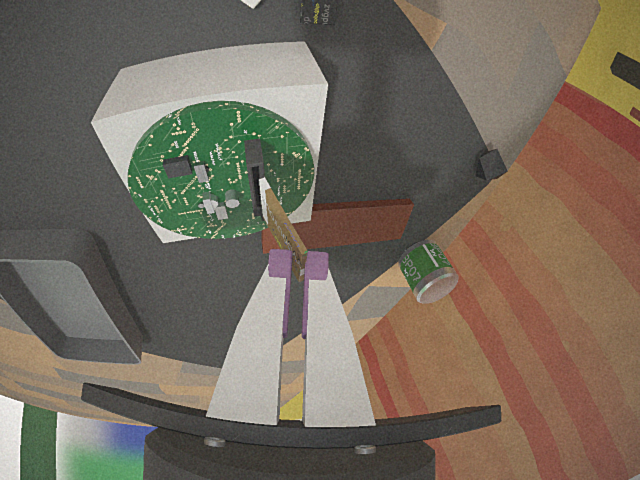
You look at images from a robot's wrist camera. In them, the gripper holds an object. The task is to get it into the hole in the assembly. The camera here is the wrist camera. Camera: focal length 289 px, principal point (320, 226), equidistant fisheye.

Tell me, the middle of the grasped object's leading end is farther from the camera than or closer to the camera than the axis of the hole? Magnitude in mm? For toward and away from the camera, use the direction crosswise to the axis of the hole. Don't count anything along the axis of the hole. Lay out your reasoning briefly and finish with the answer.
Leading end at (263, 198), hole at (257, 189)
Gap along the axis ≈ 5.7 mm
Pushed straight in, it lands at (261, 187)
Its miss has a component of 1.2 px closer to the camera
Scale that way ≈ 1.64 px/mm
Offset = 1.2 / 1.64 = 0.7 mm
=> 0.7 mm closer
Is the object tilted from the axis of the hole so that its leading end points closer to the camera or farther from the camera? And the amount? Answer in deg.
2° closer
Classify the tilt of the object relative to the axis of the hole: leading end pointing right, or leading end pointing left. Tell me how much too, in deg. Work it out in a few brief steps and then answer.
Leading end at (263, 198)
30 mm back along its center line: (300, 264)
If it were straight, that would be at (275, 270)
The difference has a component of 25.4 px right
At about 3.02 px/mm, that's 25.4 / 3.02 = 8.4 mm
Its back end leans asin(8.4 / 30) = 16° that way, so its leading end points left
=> 16° left
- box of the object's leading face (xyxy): [258, 177, 267, 216]
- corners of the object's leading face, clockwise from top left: (258, 179), (264, 177), (267, 215), (262, 216)
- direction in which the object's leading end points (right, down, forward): [-0.49, -0.77, 0.40]
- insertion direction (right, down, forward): [-0.23, -0.83, 0.50]
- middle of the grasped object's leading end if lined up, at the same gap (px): (259, 200)
